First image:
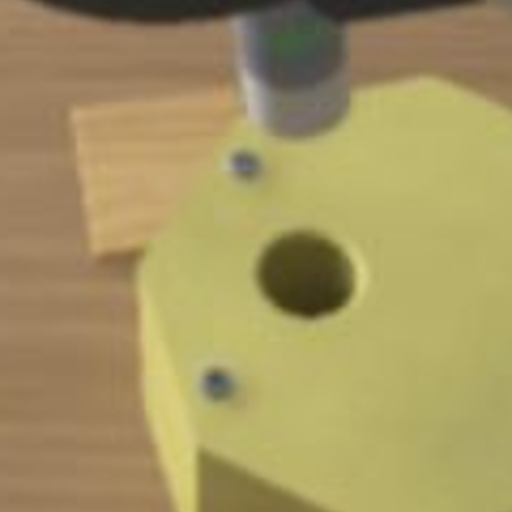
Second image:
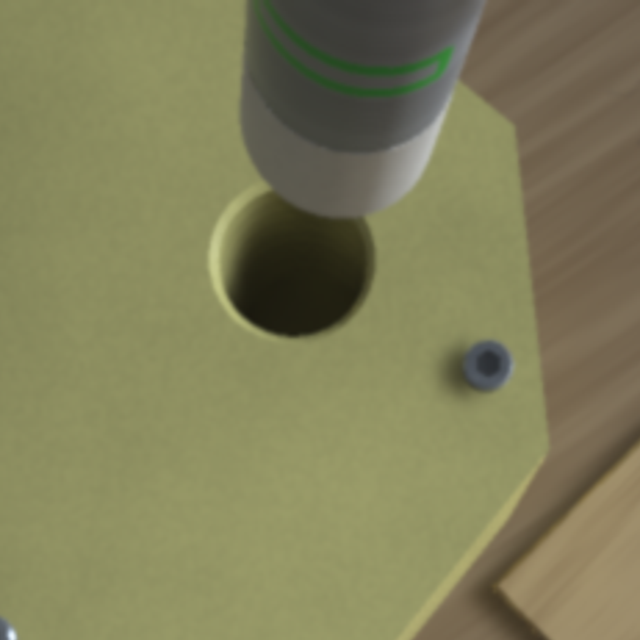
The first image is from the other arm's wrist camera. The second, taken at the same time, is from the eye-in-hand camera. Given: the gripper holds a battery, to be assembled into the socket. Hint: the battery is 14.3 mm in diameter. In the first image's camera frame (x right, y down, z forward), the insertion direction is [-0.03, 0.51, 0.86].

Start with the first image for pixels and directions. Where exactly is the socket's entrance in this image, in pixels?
x=310, y=274
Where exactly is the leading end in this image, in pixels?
x=299, y=102
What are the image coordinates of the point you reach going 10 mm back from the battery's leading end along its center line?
x=293, y=51
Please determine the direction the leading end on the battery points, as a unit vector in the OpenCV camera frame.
[0.10, 0.55, 0.83]
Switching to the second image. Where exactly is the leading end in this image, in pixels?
x=337, y=123
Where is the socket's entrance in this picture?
x=292, y=259
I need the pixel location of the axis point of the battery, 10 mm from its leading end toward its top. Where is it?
x=352, y=49
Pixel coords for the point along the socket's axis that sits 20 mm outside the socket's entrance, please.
x=277, y=174
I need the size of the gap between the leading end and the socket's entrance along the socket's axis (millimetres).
34.6 mm
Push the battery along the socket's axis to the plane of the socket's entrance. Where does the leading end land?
x=347, y=283
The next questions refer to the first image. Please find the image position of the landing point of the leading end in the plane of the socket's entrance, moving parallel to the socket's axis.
x=288, y=246
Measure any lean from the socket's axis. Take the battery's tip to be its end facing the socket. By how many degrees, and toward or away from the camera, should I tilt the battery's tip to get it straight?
2 degrees, away from the camera.
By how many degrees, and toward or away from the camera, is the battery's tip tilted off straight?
2 degrees, toward the camera.
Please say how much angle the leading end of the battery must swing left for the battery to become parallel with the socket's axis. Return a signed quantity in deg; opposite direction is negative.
+7
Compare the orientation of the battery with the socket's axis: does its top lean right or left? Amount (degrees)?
left, 7°
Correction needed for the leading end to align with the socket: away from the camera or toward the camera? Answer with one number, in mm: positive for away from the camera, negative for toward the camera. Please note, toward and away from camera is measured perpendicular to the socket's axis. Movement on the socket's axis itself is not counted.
-4.7
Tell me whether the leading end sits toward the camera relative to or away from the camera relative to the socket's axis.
away
